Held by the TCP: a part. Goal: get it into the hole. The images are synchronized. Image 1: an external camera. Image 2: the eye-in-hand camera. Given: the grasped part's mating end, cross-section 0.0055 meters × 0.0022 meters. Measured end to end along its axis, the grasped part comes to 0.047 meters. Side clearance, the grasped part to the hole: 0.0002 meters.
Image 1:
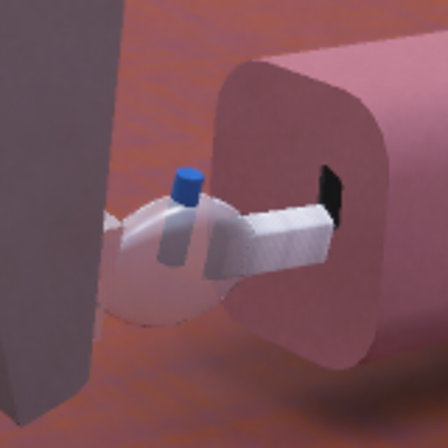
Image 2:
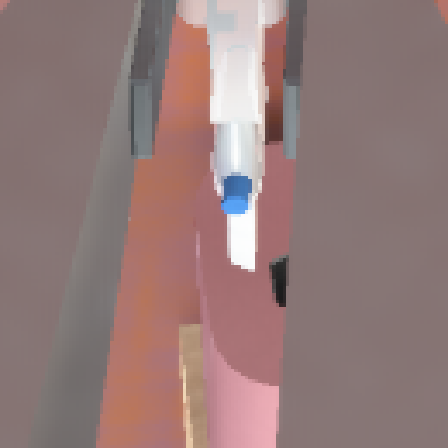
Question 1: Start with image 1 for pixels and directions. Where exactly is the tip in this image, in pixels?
(322, 237)
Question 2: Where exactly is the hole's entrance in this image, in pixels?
(329, 201)
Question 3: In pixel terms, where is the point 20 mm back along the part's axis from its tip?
(140, 266)
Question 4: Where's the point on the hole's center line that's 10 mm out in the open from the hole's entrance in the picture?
(243, 218)
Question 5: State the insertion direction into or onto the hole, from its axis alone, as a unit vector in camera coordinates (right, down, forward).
[0.72, -0.05, 0.69]
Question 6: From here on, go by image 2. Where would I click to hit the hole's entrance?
(288, 281)
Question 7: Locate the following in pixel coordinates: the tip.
(243, 244)
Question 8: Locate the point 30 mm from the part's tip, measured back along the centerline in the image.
(236, 24)
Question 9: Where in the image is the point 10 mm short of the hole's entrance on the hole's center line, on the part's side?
(287, 209)
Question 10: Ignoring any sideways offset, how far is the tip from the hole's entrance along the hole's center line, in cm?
0.40 cm
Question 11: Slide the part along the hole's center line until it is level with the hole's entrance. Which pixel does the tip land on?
(244, 272)
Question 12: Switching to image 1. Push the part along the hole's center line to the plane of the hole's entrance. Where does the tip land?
(356, 229)
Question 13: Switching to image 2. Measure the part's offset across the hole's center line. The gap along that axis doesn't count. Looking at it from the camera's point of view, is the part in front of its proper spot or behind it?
behind
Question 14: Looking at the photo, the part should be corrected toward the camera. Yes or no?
Yes
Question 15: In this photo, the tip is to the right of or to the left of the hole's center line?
left
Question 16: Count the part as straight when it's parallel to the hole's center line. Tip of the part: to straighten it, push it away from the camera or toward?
Toward
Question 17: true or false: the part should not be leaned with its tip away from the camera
true
